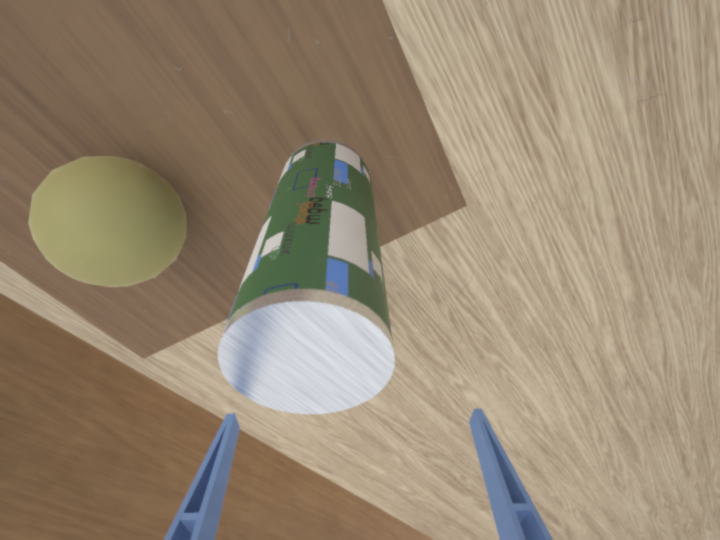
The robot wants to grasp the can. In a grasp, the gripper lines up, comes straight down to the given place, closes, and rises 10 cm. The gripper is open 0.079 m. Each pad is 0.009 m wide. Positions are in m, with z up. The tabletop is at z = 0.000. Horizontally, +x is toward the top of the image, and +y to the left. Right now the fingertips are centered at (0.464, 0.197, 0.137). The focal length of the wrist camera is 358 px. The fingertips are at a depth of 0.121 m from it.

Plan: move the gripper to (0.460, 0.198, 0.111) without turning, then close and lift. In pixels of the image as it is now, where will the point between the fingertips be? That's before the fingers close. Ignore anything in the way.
(352, 363)

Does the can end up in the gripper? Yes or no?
No

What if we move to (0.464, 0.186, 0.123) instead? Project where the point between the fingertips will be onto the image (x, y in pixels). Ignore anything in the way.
(383, 380)

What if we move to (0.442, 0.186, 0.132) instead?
(384, 434)
